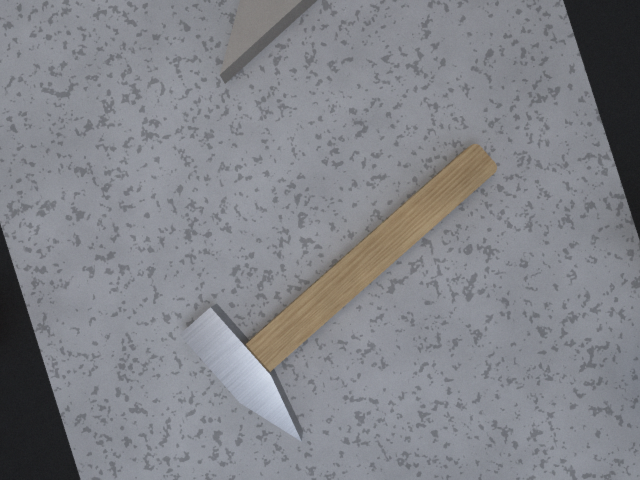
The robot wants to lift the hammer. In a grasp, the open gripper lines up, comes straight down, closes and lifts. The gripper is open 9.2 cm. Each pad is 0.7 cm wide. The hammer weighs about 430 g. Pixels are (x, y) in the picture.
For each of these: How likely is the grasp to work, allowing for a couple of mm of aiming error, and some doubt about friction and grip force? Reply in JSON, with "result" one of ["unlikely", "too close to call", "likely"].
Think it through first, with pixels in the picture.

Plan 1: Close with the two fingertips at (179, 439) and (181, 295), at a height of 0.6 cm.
Way in: clear.
The fingers overlap it by 1.8 cm from their tips.
They only catch its edge, so the first finger pushes it aside.
Answer: {"result": "unlikely"}
